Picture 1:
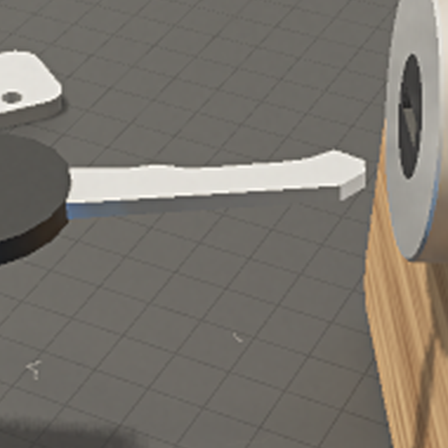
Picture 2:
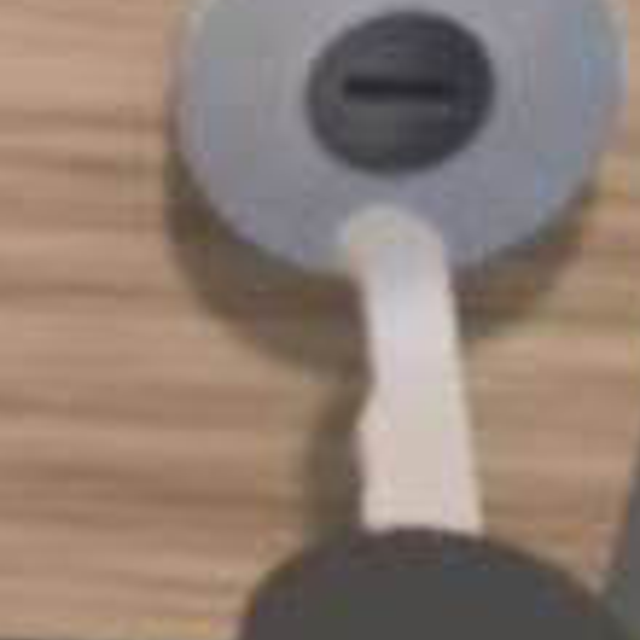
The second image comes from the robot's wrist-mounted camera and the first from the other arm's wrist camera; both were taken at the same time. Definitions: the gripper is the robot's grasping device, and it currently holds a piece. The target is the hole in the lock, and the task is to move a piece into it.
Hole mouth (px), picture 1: (410,116)
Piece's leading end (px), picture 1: (364,173)
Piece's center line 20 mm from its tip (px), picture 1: (184,185)
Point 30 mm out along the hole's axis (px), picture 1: (131,117)
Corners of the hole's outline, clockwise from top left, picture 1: (406,86), (417,125), (413,147), (403,108)
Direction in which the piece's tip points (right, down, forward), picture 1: [1.00, -0.05, -0.08]
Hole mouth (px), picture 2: (399,94)
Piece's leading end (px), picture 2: (383,217)
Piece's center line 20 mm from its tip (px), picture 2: (403,406)
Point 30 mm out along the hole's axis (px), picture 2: (452,342)
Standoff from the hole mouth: 4.1 mm
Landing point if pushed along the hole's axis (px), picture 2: (377,186)
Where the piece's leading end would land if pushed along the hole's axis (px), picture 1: (401,173)
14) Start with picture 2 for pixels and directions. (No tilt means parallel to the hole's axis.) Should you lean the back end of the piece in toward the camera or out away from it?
toward
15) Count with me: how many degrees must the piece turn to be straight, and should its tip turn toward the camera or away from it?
5 degrees, away from the camera.
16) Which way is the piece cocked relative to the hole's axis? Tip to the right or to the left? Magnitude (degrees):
Right, 3 deg
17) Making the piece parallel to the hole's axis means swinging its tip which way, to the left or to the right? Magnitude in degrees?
Left, 3 deg
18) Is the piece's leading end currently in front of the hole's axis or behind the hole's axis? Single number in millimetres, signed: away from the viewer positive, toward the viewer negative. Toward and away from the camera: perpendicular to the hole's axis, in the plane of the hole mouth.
7.0
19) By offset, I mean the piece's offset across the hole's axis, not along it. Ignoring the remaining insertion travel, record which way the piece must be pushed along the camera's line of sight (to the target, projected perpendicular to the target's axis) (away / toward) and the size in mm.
Toward, 7.0 mm
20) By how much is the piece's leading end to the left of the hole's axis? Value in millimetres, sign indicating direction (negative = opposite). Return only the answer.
2.7
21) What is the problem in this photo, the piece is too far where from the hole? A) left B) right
A
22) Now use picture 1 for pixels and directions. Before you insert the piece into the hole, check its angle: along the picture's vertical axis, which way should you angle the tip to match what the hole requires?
Down
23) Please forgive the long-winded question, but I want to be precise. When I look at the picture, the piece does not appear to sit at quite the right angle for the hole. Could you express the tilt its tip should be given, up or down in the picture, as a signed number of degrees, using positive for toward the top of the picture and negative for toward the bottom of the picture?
-4°
